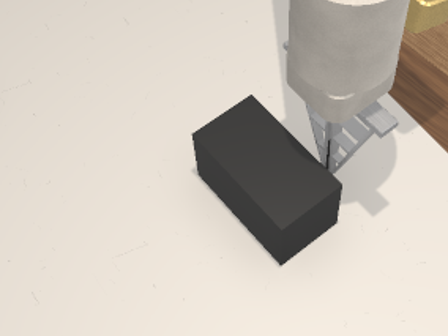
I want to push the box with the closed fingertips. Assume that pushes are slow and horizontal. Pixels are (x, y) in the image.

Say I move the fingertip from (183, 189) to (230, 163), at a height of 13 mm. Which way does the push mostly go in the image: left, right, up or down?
right

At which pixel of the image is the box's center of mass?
(266, 179)

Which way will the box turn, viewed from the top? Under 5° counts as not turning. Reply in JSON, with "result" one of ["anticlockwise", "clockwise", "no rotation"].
{"result": "clockwise"}
